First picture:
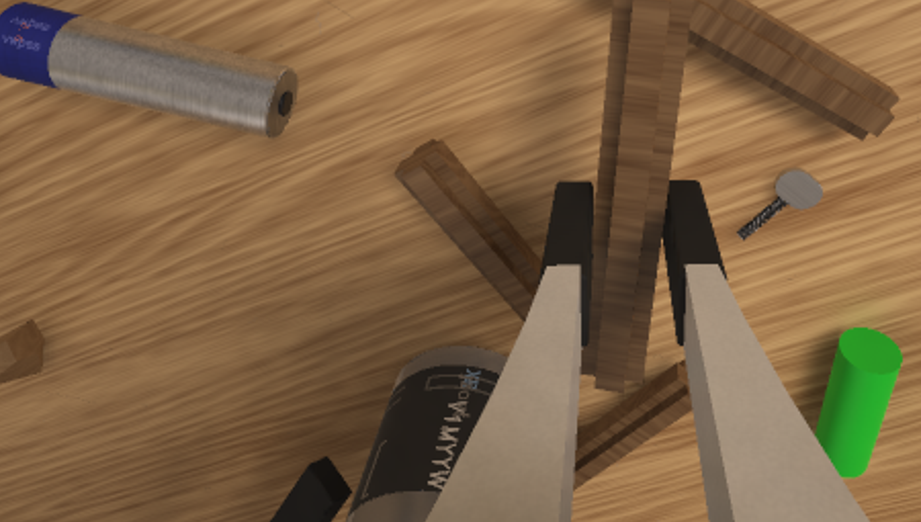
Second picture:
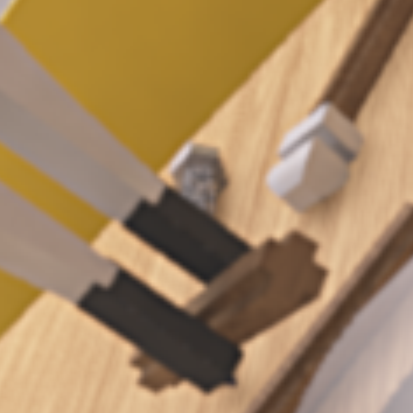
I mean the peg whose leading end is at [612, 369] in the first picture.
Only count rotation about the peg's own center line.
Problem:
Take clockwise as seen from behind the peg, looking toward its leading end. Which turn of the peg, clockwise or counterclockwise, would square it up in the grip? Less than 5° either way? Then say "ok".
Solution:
Counterclockwise
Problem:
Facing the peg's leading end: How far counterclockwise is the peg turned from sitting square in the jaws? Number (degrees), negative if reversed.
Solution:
+7
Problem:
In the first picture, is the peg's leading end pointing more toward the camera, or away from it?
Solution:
Away
